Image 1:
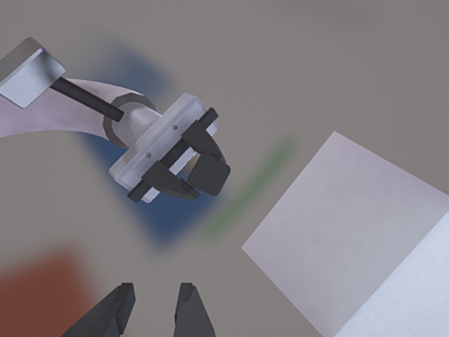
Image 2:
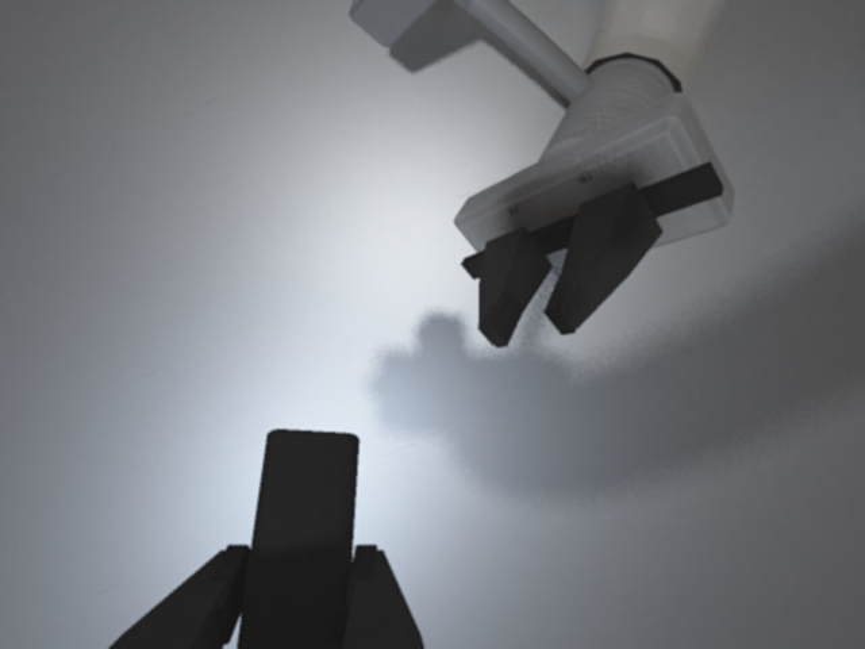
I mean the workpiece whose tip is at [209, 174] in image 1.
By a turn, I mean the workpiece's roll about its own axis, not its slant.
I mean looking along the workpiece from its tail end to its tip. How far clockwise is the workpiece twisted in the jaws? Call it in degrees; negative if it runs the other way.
13
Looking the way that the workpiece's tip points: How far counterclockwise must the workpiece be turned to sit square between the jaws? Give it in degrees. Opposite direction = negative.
13
